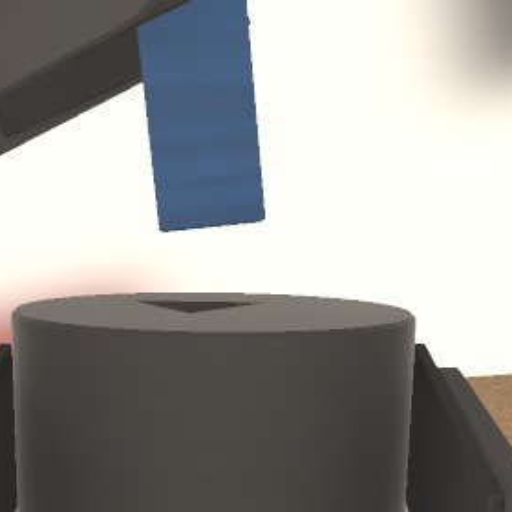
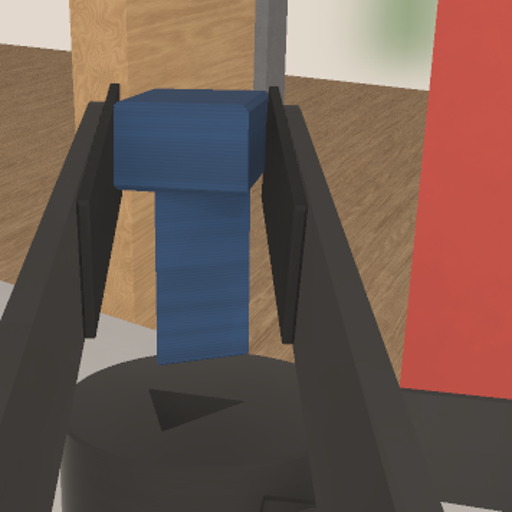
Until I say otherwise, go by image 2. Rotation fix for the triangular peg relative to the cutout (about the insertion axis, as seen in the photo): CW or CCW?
CCW

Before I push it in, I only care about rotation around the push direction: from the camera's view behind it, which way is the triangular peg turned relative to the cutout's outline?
Clockwise

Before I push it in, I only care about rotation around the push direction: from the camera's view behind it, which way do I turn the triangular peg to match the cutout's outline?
Counterclockwise

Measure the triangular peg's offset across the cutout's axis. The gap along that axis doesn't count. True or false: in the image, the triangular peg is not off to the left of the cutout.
True

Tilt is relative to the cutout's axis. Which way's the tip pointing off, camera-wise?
Away from the camera.

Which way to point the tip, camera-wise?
Toward the camera.
